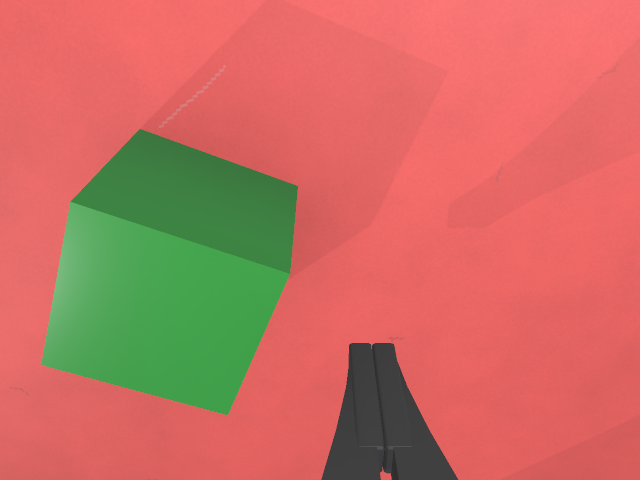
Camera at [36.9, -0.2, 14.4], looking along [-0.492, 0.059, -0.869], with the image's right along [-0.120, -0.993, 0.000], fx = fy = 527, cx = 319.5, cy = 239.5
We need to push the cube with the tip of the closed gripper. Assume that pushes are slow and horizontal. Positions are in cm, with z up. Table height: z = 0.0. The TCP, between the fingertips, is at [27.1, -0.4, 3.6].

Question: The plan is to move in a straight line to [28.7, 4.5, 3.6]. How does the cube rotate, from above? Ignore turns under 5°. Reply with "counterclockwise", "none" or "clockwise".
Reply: clockwise

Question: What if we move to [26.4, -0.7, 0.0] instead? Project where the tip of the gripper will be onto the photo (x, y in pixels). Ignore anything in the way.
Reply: [373, 295]

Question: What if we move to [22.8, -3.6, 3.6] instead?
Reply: [487, 449]

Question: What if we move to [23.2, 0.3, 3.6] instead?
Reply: [358, 452]

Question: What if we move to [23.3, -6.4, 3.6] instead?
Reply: [581, 431]

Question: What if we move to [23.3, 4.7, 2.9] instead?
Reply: [220, 443]

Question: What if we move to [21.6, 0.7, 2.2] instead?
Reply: [348, 447]

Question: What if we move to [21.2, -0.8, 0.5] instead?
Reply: [386, 414]

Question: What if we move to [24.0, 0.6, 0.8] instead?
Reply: [343, 366]
